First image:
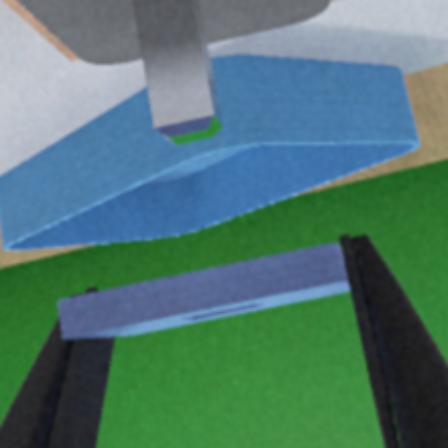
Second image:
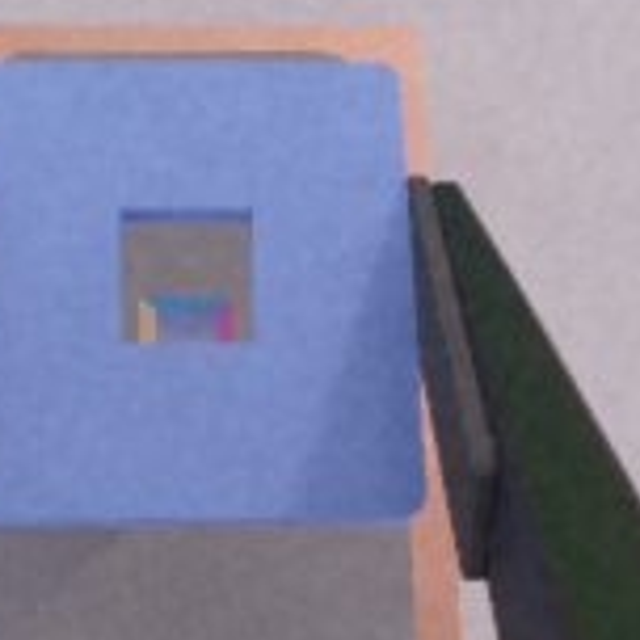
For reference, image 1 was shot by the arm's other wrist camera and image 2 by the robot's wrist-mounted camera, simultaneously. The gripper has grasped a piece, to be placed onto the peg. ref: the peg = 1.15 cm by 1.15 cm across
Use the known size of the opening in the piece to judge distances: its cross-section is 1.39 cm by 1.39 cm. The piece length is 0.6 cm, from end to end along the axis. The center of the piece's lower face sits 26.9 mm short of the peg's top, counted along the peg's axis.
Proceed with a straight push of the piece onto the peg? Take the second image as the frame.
Yes. It's lined up and straight, so guide it straight on.
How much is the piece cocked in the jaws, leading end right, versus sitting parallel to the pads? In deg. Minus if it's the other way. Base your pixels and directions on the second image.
0
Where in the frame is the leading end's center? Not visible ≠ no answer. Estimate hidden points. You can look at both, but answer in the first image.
(217, 278)
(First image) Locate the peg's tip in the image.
(191, 137)
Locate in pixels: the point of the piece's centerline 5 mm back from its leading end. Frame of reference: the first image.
(222, 305)
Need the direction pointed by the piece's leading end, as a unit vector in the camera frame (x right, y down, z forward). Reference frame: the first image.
[-0.19, -0.94, 0.27]
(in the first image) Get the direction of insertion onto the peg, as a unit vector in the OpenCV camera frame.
[-0.19, -0.94, 0.27]
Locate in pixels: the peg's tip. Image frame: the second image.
(185, 341)
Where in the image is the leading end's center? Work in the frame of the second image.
(186, 288)
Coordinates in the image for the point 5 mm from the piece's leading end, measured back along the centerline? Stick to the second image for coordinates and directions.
(186, 277)
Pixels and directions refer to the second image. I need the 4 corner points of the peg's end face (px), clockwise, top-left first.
(155, 309), (216, 309), (217, 373), (154, 373)
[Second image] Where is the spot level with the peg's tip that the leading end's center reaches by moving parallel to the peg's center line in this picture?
(185, 342)
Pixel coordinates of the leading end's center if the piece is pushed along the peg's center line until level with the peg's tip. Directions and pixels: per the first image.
(191, 137)
